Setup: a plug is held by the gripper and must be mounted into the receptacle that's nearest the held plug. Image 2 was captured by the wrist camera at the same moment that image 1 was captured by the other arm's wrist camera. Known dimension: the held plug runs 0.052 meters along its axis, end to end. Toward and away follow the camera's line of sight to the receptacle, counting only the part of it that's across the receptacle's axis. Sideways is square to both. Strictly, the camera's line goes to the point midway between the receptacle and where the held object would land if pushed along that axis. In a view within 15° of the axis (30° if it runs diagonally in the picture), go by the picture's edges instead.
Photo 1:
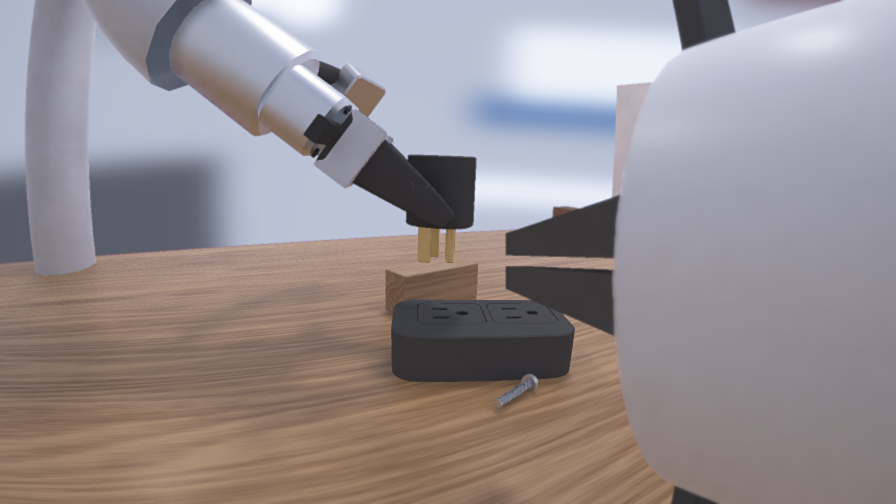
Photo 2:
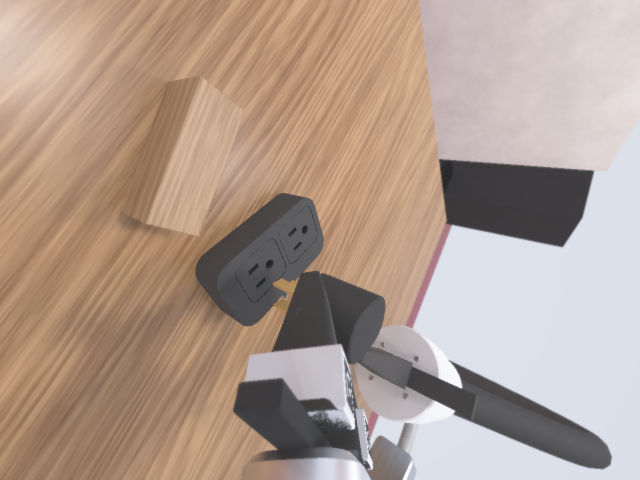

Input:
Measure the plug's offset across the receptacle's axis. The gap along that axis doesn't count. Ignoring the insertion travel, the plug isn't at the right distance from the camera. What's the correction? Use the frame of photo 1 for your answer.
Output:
Bring it closer to the camera.

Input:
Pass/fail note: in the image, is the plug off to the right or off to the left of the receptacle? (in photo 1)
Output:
Off to the left

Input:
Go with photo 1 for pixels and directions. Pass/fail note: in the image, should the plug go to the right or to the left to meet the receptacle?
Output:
To the right

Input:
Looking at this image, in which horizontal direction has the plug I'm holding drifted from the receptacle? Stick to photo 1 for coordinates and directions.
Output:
To the left.
